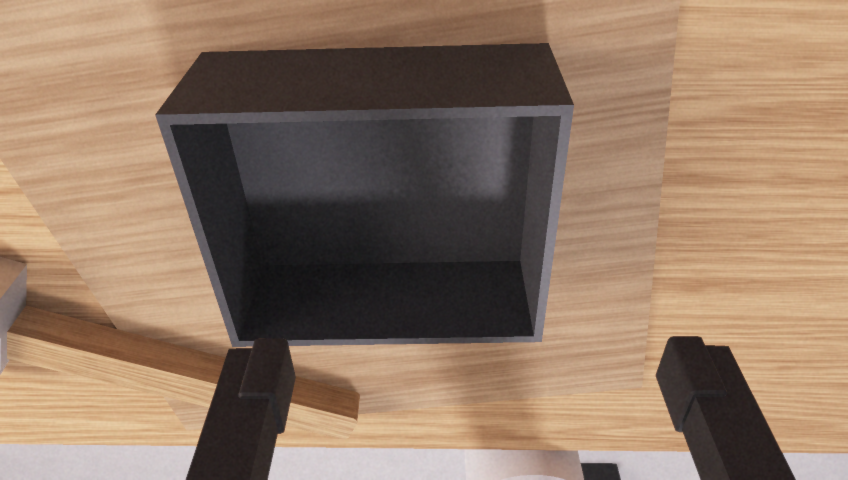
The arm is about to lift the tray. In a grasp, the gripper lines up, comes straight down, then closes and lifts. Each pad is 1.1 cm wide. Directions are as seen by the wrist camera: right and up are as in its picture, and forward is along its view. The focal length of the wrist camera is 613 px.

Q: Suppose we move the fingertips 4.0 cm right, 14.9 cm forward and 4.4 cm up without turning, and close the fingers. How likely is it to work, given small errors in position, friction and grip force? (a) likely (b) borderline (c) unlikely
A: a

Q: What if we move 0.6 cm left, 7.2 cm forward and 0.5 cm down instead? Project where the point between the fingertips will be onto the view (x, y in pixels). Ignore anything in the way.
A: [440, 331]

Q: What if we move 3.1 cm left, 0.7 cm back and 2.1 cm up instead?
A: [336, 268]

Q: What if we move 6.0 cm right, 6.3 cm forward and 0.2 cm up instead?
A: [641, 314]

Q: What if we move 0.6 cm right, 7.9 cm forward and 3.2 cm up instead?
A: [475, 224]

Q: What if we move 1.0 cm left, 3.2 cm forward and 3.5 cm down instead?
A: [430, 460]

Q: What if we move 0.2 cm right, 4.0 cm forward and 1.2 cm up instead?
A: [472, 291]
